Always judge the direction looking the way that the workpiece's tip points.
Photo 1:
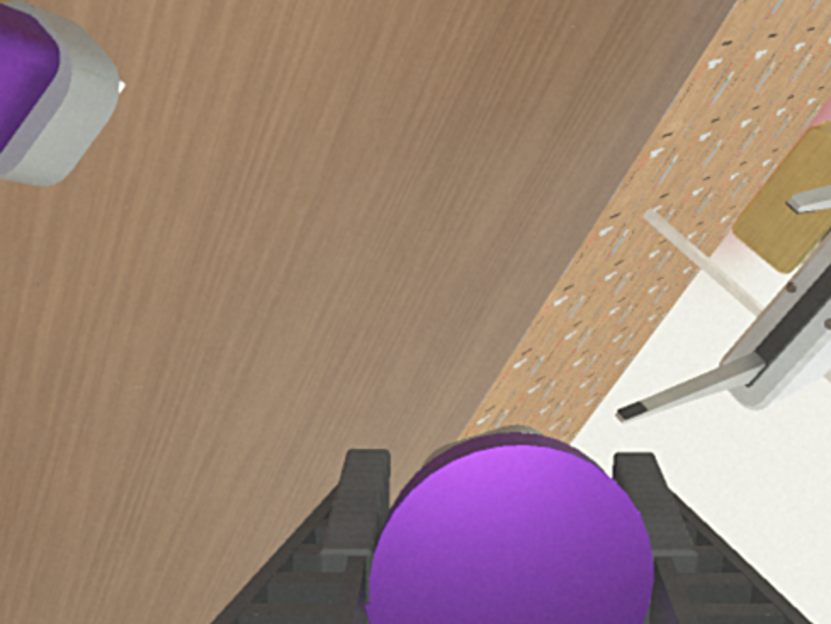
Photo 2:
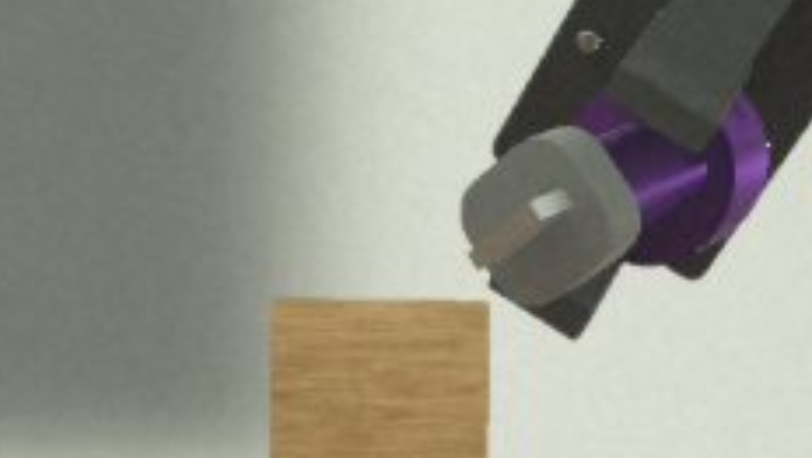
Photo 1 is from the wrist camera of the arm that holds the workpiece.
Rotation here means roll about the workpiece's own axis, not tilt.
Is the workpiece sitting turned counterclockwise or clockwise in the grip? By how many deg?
18° counterclockwise

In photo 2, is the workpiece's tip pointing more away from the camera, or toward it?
toward
